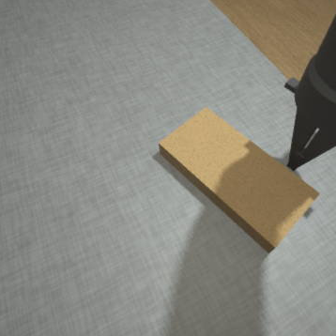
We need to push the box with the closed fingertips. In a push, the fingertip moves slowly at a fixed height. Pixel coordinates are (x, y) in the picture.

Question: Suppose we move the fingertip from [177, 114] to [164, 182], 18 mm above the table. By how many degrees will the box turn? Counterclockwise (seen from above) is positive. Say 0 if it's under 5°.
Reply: 29
